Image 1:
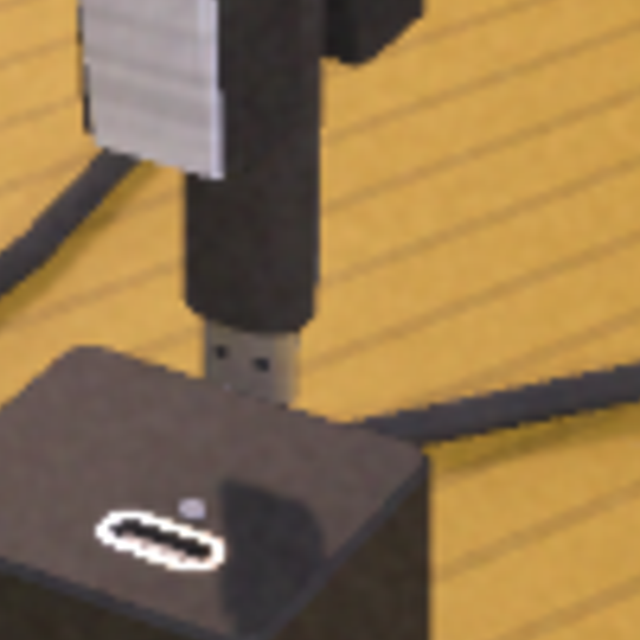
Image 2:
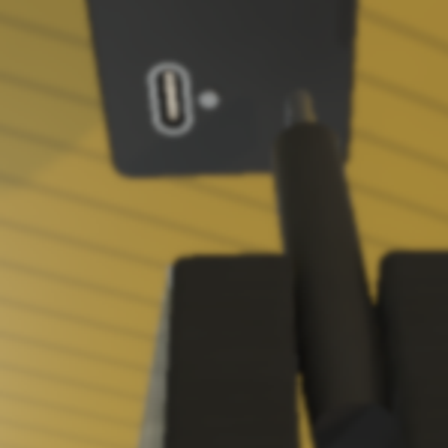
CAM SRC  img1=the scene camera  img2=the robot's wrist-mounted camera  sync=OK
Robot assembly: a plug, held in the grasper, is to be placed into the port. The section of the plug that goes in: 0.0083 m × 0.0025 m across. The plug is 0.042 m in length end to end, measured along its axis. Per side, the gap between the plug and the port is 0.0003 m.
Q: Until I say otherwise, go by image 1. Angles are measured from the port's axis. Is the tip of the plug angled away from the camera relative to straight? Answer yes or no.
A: no
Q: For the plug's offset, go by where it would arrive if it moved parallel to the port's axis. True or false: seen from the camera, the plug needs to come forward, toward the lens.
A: True
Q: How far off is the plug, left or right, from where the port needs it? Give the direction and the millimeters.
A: 7.0 mm right
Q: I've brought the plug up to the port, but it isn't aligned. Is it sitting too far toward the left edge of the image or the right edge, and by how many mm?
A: The right edge, 7.0 mm
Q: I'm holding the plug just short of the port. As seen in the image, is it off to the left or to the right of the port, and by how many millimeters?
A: To the right, 7.0 mm
